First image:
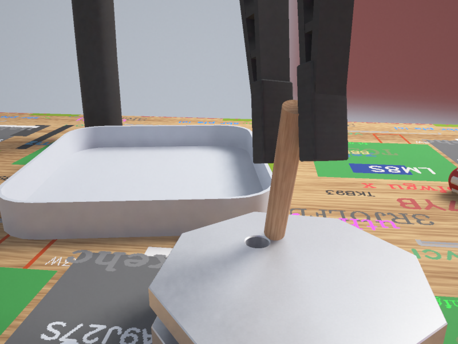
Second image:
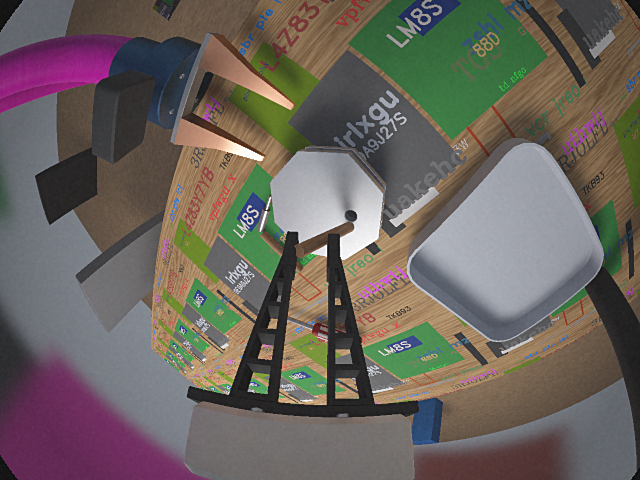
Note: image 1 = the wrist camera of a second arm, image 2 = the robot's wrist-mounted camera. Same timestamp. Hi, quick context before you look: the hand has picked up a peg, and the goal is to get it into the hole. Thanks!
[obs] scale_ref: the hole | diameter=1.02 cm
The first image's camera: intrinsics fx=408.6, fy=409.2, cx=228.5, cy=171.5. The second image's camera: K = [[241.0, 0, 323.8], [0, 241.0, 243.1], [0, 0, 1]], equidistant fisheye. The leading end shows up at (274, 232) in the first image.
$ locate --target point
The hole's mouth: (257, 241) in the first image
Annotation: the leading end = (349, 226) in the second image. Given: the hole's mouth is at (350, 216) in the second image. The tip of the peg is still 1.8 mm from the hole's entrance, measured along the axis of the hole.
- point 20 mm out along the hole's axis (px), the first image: (258, 198)
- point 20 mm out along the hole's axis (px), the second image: (345, 227)
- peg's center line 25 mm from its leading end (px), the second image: (332, 234)
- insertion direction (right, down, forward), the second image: [0.31, -0.53, 0.79]
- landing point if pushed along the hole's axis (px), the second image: (350, 225)
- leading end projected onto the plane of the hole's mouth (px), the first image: (274, 236)
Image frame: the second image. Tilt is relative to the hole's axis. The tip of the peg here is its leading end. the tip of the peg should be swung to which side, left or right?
left
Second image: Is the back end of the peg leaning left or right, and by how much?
Left, 20.6°
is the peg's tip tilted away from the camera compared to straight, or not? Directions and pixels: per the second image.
yes
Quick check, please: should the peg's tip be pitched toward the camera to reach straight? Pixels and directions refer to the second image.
Yes
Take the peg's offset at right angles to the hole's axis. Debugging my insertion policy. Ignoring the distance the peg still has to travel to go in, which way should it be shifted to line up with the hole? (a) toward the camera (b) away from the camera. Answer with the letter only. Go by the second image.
a
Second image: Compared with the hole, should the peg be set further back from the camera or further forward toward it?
Further forward
